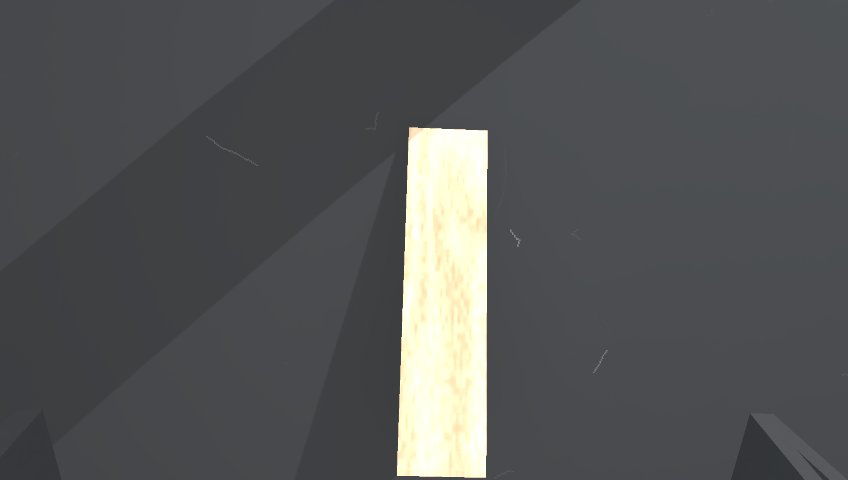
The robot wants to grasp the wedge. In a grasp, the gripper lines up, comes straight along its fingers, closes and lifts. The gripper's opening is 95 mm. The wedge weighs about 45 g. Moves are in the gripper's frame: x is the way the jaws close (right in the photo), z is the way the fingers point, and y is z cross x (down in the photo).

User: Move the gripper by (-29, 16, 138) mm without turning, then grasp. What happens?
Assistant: A finger hits the wedge on the way in.
